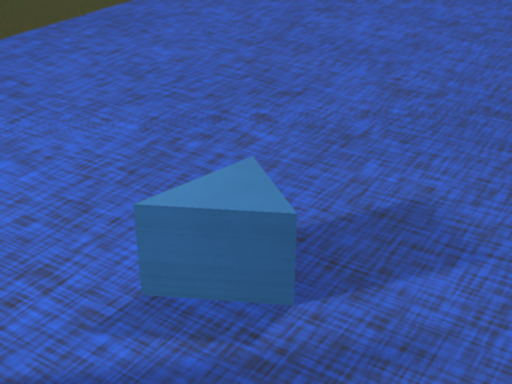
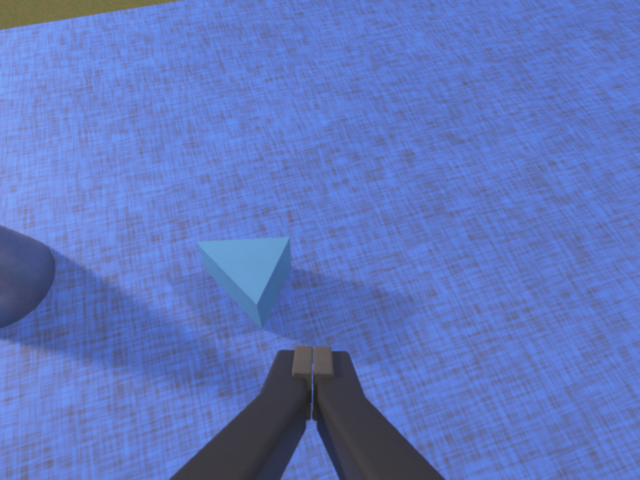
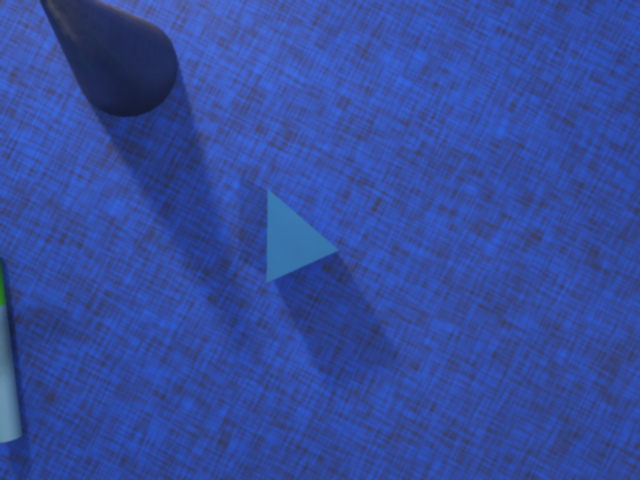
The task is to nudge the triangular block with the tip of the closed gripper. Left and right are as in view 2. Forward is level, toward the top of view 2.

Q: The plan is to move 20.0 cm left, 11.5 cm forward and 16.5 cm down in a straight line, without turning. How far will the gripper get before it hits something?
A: About 27.1 cm
